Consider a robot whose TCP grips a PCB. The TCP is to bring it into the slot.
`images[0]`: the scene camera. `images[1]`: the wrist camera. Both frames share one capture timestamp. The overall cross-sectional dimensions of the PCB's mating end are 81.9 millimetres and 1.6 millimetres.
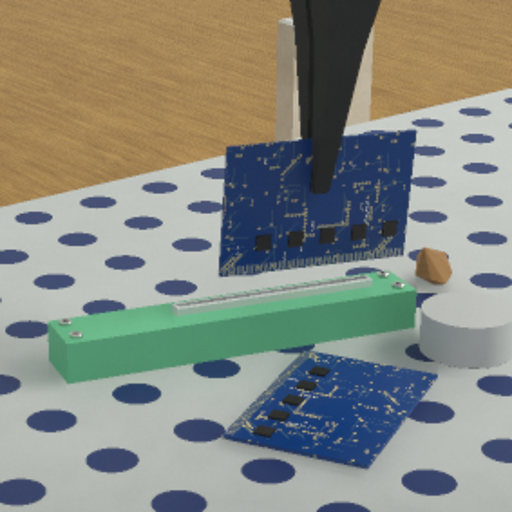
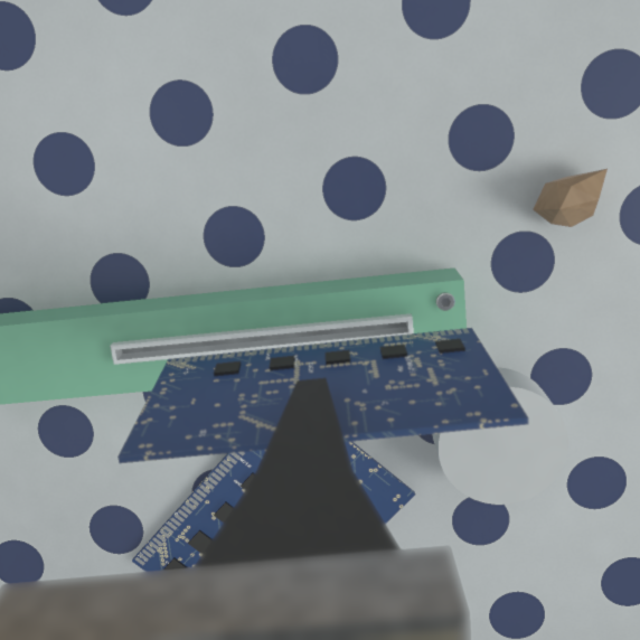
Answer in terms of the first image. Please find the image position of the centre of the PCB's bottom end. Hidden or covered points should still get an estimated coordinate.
(312, 265)
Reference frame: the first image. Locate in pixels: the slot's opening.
(273, 291)
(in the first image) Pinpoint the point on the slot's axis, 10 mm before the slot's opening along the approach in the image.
(274, 267)
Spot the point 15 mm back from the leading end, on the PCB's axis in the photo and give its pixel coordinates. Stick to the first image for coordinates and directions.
(315, 231)
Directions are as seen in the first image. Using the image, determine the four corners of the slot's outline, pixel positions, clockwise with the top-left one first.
(176, 304), (363, 275), (367, 278), (179, 306)
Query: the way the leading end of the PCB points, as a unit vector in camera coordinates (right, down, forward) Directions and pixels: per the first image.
[-0.03, 0.92, 0.40]
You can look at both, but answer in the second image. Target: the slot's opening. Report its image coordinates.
(259, 341)
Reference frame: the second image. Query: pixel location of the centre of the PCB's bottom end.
(318, 345)
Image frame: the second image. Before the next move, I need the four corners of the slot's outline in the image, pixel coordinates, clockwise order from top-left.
(116, 349), (406, 321), (407, 332), (118, 360)
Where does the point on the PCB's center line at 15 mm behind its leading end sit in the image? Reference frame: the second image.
(318, 366)
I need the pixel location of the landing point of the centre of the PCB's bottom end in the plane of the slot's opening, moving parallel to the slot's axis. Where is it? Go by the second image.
(319, 336)
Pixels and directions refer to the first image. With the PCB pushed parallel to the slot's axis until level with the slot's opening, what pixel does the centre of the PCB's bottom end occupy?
(311, 285)
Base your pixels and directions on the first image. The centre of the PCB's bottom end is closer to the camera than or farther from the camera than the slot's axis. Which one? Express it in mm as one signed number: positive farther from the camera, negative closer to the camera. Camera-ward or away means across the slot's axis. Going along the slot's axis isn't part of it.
7
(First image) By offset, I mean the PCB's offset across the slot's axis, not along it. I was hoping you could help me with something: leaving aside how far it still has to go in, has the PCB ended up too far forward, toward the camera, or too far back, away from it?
back
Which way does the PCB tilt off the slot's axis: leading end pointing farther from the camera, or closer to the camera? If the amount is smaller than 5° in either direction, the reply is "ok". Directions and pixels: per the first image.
ok
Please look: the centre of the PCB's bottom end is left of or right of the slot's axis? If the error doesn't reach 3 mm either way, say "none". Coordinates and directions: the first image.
Right
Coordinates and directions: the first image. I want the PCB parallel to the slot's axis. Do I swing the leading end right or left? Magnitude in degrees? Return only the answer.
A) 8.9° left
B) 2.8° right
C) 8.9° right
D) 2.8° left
B
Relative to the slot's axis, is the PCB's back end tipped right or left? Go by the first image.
Right
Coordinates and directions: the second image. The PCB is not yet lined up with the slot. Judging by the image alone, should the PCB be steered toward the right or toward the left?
Toward the left
